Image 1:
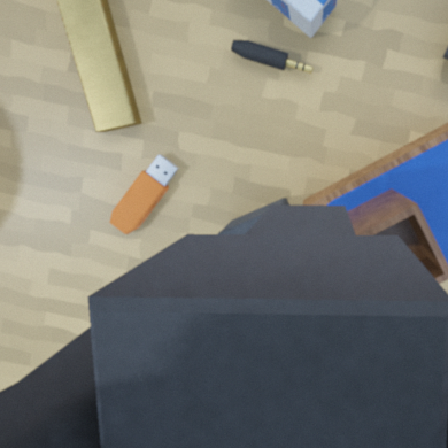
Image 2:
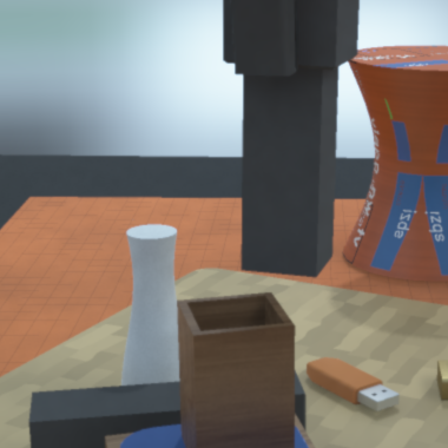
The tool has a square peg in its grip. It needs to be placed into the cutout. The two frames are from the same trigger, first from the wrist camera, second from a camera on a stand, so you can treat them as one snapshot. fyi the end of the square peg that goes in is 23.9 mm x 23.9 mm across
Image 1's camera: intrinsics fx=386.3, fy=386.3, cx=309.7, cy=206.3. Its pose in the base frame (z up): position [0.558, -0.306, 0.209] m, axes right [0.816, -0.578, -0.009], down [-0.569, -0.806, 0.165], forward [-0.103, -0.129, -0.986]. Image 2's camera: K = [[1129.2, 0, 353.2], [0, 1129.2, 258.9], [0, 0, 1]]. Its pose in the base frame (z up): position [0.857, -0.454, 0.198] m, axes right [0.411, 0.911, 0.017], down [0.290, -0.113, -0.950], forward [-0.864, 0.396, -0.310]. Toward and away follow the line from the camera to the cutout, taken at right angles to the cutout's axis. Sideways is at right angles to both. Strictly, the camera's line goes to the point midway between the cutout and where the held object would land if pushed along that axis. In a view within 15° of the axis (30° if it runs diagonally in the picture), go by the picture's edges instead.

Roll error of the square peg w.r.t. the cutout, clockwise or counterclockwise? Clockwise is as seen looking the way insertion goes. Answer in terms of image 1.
clockwise
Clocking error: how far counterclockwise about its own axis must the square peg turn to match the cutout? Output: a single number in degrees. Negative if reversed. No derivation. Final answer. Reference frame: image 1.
28
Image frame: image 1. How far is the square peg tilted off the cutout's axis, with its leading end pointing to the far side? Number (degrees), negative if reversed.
1
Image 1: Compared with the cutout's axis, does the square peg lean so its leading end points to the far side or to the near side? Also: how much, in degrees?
1° to the far side
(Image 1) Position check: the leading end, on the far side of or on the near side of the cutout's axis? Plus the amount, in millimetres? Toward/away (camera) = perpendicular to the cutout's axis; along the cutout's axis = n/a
19 mm to the near side
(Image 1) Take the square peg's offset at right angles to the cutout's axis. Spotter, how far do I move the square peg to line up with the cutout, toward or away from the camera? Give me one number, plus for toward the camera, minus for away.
-19 mm
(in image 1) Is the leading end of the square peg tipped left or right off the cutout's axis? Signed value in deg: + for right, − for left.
1
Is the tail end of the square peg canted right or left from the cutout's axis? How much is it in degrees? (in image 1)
1° left
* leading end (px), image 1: (308, 241)
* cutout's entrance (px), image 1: (398, 260)
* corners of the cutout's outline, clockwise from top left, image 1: (351, 246), (414, 213), (444, 273), (382, 304)
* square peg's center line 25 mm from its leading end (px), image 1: (304, 263)
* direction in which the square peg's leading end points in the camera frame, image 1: [0.03, -0.15, 0.99]
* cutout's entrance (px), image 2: (234, 312)
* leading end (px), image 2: (288, 263)
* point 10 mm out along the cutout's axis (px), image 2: (233, 280)
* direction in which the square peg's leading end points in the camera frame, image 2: [-0.04, 0.96, 0.29]
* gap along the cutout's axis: 6 mm
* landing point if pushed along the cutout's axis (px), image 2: (288, 280)
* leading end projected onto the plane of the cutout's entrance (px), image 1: (308, 236)
